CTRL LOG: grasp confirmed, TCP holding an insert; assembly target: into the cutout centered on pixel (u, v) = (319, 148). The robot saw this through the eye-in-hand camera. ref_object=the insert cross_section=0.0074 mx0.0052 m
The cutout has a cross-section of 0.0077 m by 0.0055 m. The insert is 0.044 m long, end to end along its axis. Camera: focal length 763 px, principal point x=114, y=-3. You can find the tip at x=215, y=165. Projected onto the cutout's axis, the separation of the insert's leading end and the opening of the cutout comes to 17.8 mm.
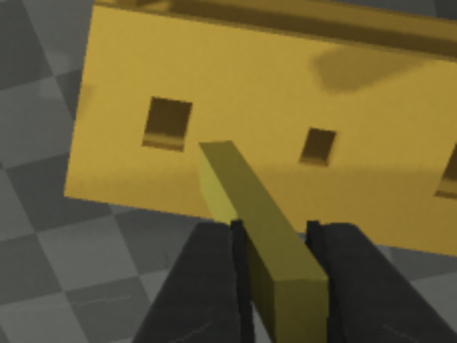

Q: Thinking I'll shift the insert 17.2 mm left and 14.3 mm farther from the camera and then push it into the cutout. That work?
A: Not yet. That move goes the wrong way. Swing the insert's tail end 10.4° left and 16.9° farther from the camera, pivoting on its tip. Turn it 11.9° clockwise, as seen from its tail end. Move the insert 17.2 mm right and 14.3 mm farther from the camera. Then push it straight in.
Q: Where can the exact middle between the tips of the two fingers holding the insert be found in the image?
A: x=272, y=249
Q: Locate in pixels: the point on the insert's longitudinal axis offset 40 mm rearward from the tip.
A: x=289, y=293
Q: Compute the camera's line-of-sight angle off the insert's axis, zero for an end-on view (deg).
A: 21.4°
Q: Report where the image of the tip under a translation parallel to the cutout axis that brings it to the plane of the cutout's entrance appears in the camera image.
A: x=208, y=101
